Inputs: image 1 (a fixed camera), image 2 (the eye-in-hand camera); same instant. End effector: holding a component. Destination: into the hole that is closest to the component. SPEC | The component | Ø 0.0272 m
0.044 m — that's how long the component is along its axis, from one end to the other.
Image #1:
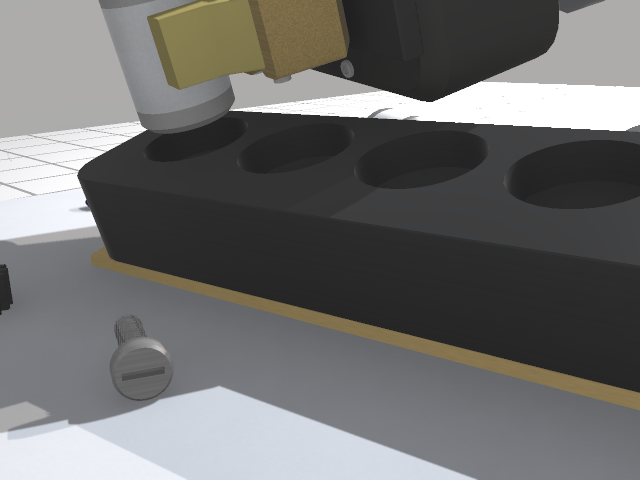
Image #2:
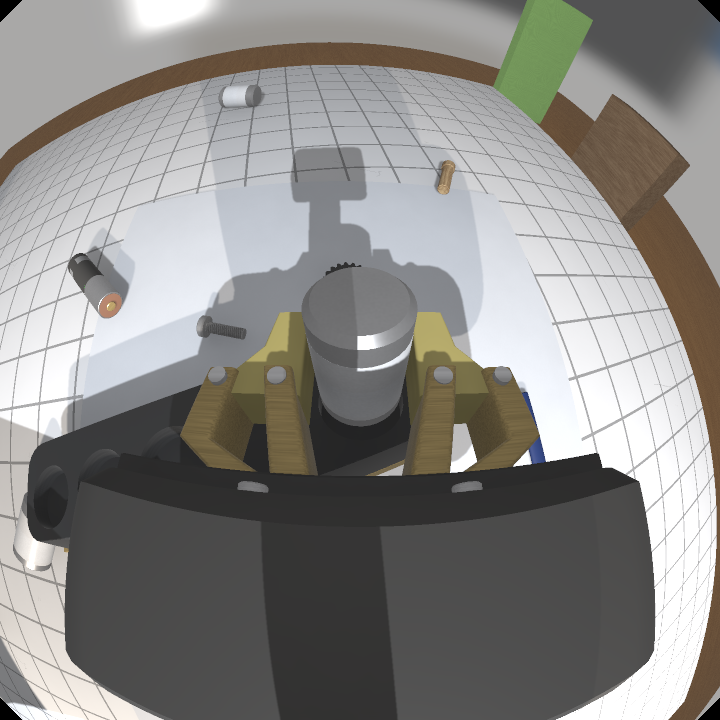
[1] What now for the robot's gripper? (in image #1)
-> It's lined up and straight, so guide it straight in.
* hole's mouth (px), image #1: [195, 138]
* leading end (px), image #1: [190, 116]
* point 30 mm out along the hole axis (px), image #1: [163, 35]
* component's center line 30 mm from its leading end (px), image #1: [157, 11]
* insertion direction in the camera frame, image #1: [0.22, 0.86, 0.46]
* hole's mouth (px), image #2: [360, 400]
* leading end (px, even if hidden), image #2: [360, 392]
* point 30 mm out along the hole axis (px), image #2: [361, 350]
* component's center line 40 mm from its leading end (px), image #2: [359, 308]
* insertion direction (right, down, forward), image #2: [0.00, 0.58, 0.82]
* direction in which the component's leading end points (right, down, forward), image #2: [0.01, 0.58, 0.82]
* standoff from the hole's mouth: 7 mm
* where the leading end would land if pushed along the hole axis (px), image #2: [360, 400]
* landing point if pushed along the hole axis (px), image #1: [196, 138]
